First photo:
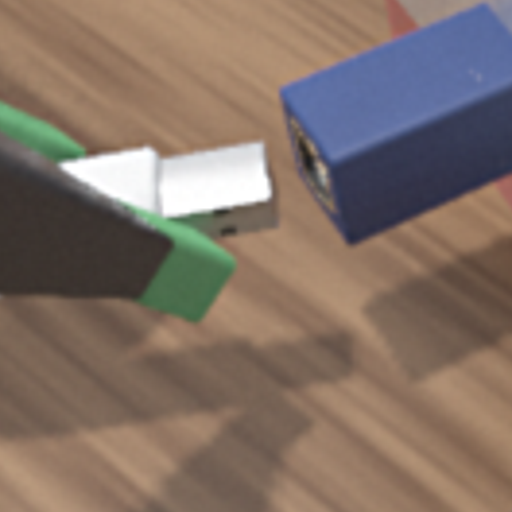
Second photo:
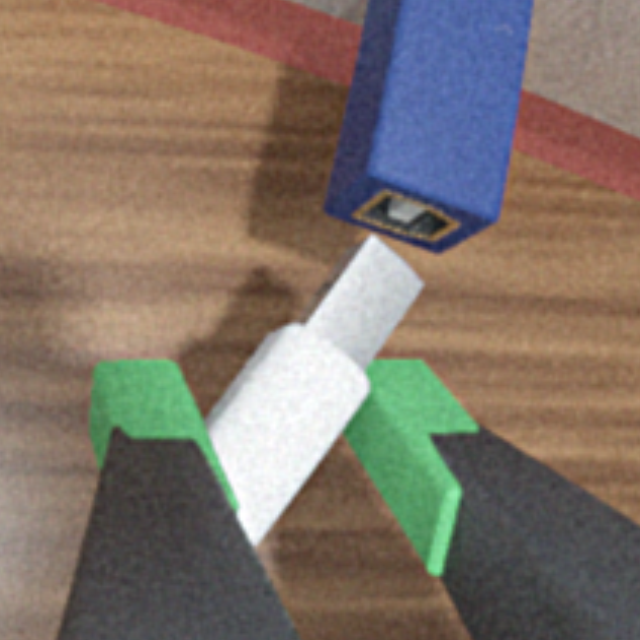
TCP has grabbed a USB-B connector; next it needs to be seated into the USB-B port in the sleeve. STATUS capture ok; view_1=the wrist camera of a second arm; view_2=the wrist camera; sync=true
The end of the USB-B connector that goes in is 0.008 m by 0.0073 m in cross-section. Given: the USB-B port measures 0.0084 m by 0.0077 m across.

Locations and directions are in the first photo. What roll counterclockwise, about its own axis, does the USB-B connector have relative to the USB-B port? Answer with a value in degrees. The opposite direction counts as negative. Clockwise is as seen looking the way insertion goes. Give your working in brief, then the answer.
Across its tip, its midline runs from (271, 165) to (275, 212)
Matched to the USB-B port, that would run from (271, 165) to (275, 212)
So it's rolled about 0°
Final answer: 0
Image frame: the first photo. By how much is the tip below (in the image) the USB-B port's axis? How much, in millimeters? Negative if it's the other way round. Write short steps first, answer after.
Tip at (273, 188), USB-B port at (313, 169)
Gap along the axis ≈ 4.9 mm
Pushed straight in, it lands at (312, 171)
Its miss has a component of 1.8 px down in the image
Scale that way ≈ 8.77 px/mm
Offset = 1.8 / 8.77 = 0.2 mm
Final answer: +0.2
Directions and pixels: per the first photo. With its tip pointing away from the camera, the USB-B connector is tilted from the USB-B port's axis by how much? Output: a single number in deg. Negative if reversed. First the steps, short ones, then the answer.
If it were straight, the USB-B connector would be seen about 80° from end-on
It's seen about 97° from end-on
Its tail end leans 97 - 80 = 17° farther from the camera, so its tip points closer to the camera
Final answer: -17
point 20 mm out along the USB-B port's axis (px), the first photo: (150, 240)
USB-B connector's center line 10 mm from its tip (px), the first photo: (185, 204)
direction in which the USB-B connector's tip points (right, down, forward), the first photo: [0.98, -0.18, 0.09]
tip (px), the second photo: (387, 264)
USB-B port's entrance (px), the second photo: (407, 218)
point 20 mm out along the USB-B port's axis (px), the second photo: (362, 410)
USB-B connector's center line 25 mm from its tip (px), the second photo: (241, 465)
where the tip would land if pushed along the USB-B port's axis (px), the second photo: (397, 218)
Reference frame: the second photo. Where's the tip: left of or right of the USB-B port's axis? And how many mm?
left, 1.0 mm
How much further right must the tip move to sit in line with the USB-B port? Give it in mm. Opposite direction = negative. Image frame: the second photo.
+1.0
